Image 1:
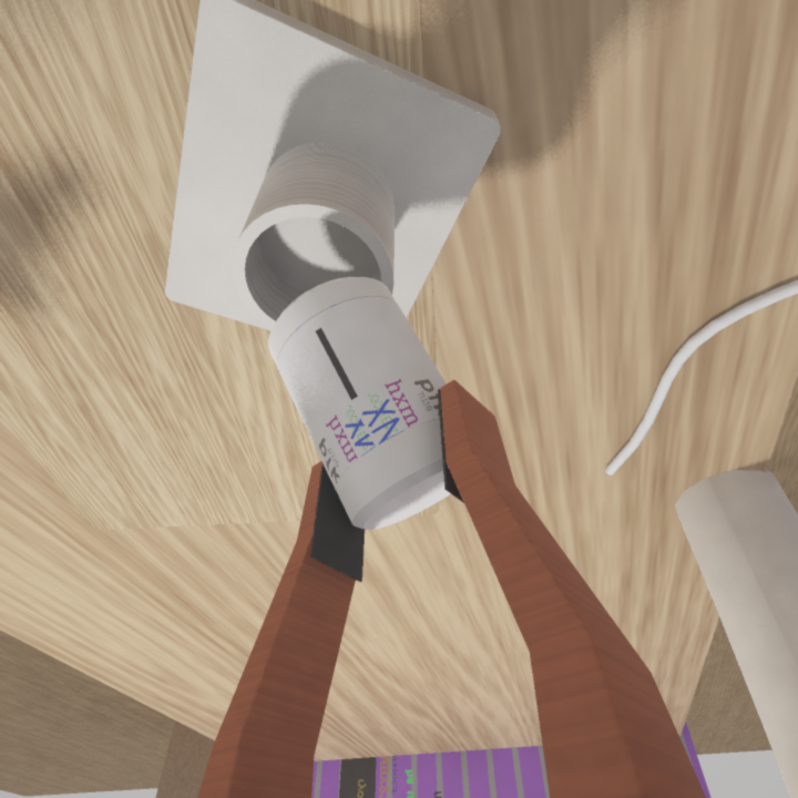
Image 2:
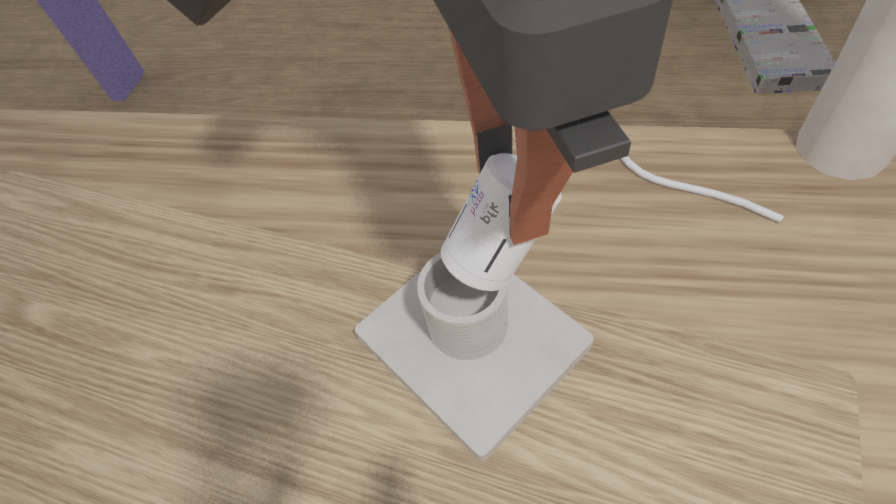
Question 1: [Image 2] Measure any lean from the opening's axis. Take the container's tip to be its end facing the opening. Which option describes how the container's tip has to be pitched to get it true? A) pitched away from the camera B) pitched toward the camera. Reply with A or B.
A
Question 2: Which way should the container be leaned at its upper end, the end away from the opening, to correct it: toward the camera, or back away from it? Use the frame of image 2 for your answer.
Toward the camera
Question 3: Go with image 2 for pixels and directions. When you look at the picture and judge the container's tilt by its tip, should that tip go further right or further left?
The tip should go further right.
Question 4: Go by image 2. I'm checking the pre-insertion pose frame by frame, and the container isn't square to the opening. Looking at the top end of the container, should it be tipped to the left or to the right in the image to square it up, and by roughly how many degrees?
To the left, about 31°
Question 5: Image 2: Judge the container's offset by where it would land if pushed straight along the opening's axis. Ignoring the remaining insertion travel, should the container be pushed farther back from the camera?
No.
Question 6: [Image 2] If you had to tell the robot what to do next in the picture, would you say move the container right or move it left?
I'd say move it left.
